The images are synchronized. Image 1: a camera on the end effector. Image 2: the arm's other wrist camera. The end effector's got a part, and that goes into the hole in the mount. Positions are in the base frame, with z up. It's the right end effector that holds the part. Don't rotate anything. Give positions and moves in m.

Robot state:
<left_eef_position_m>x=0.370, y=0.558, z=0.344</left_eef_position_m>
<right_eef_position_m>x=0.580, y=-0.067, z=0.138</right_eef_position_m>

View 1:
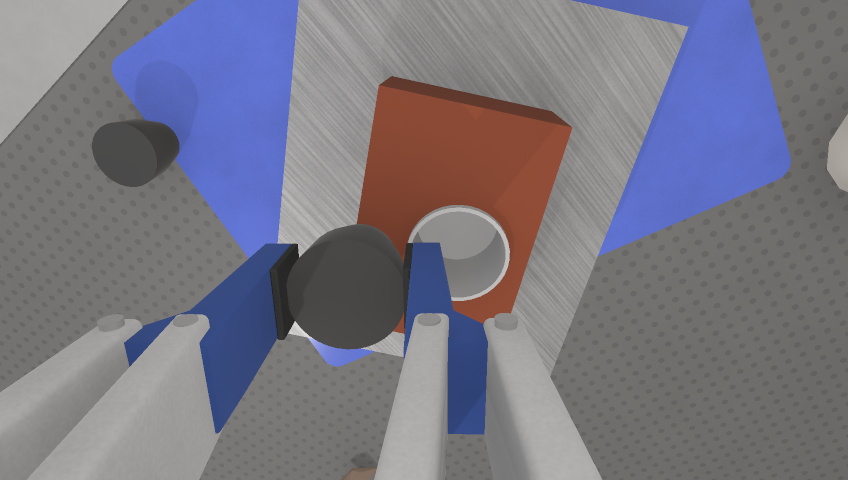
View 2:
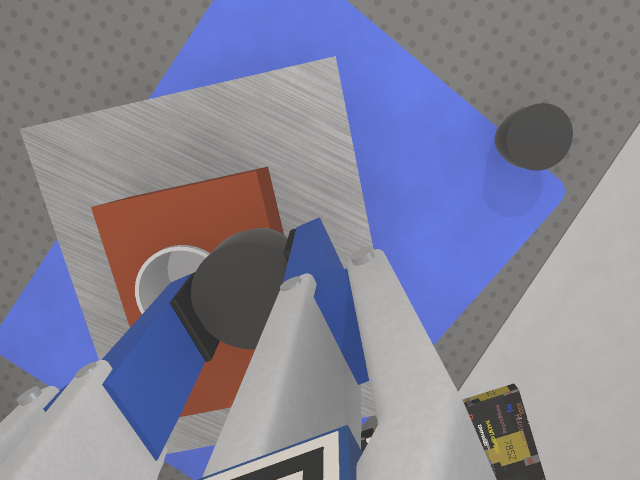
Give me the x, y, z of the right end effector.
x=0.580, y=-0.067, z=0.138
